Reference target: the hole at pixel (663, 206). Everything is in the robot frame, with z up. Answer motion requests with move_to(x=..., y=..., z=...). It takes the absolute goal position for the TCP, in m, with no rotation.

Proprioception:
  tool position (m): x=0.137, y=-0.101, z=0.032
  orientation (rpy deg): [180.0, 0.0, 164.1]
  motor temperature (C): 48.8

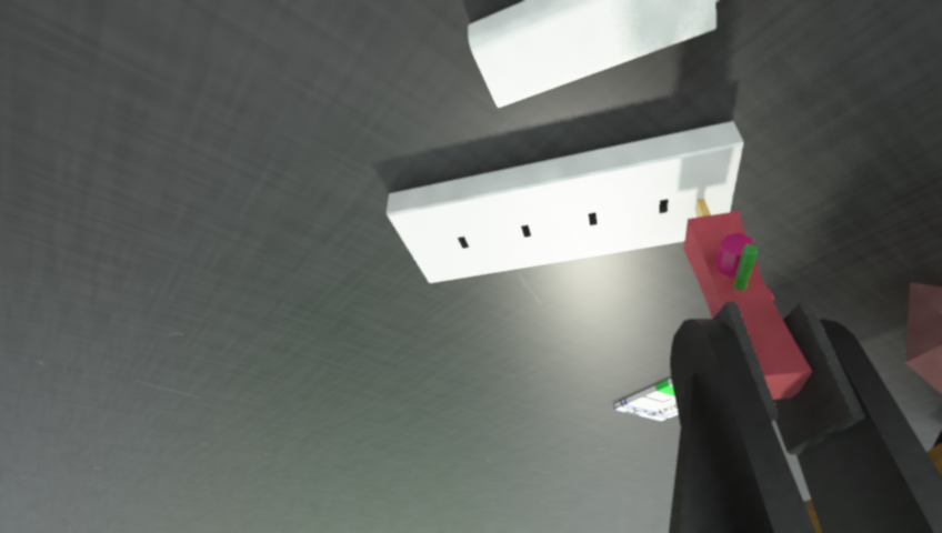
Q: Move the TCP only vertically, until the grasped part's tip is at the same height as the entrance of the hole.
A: move_to(x=0.137, y=-0.101, z=0.032)
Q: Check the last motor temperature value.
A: 48.8 C
